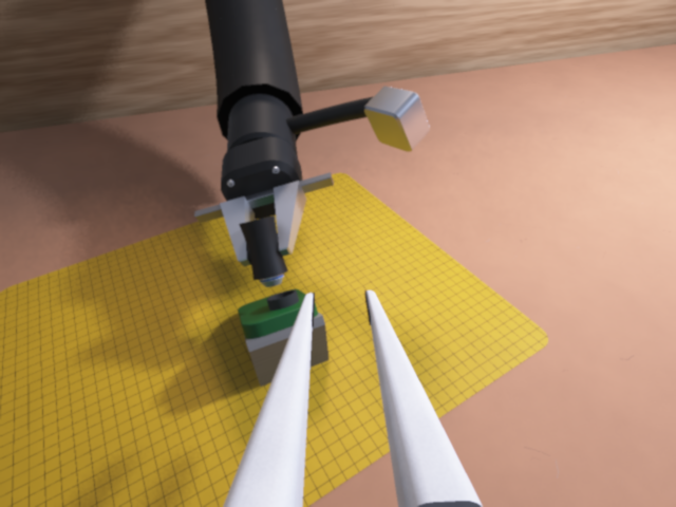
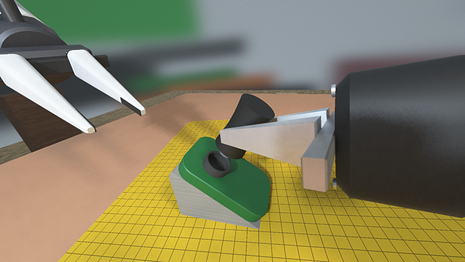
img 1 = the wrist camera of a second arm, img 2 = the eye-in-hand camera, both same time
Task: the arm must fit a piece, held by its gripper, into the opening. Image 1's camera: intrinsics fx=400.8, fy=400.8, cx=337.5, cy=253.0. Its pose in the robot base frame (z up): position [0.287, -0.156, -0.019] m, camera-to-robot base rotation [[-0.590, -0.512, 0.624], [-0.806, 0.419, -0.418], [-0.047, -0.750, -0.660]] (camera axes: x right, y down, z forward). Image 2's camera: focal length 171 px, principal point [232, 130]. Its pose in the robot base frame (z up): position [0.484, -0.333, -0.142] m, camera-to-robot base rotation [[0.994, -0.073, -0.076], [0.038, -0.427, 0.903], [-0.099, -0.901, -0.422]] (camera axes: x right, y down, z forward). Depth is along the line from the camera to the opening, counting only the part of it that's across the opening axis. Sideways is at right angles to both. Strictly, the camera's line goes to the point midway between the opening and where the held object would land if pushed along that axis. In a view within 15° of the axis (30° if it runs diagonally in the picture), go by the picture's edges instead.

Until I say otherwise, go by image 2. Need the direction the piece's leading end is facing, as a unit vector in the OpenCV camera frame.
[-0.46, 0.70, 0.54]

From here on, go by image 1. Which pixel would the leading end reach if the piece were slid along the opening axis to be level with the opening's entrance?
[276, 296]

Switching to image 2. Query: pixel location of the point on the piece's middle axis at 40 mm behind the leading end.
[254, 111]

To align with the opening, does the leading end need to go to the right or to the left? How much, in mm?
Left, 1 mm

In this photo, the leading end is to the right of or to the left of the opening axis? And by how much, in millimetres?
Right, 1 mm

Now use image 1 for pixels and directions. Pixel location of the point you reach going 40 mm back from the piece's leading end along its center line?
[258, 226]

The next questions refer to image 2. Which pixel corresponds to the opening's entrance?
[218, 160]

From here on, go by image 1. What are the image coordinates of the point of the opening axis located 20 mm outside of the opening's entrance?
[272, 266]

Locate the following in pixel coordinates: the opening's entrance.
[281, 295]

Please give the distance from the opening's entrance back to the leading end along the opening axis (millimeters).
8 mm

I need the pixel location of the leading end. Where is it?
[273, 284]

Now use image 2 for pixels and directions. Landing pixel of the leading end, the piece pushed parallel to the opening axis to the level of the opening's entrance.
[221, 159]

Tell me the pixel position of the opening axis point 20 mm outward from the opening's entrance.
[231, 142]

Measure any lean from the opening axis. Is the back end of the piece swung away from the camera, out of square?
No

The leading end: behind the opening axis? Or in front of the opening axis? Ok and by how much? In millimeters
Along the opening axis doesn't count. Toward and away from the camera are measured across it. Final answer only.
Behind, 3 mm

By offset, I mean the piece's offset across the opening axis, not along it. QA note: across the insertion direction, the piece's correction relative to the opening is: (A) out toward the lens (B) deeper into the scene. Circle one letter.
A

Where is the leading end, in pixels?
[226, 152]

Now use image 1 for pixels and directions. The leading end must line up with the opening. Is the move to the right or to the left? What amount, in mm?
Right, 3 mm

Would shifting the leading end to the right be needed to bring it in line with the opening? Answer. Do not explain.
Yes
